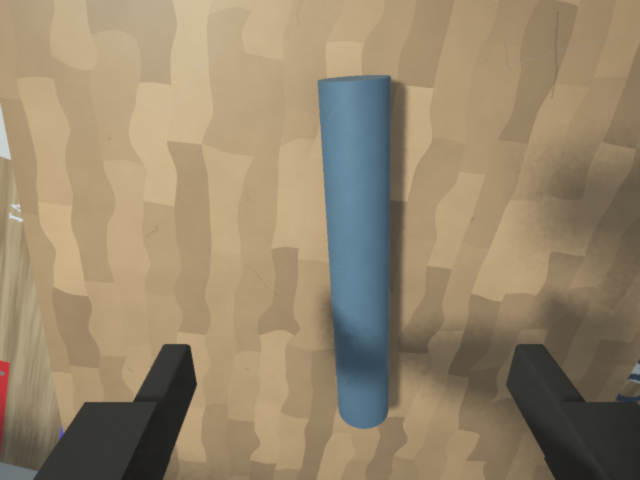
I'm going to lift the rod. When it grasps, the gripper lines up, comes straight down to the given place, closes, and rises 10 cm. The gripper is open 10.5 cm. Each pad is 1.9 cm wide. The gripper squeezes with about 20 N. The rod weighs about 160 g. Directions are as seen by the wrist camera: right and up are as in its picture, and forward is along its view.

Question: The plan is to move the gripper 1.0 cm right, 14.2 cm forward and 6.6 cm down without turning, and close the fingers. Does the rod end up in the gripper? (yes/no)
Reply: yes

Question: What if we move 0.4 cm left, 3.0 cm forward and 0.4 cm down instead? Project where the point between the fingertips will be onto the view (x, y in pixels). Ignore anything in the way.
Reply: (336, 351)

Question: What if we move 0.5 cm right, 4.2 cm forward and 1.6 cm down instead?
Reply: (355, 370)

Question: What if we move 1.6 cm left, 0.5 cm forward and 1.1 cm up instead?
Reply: (304, 326)
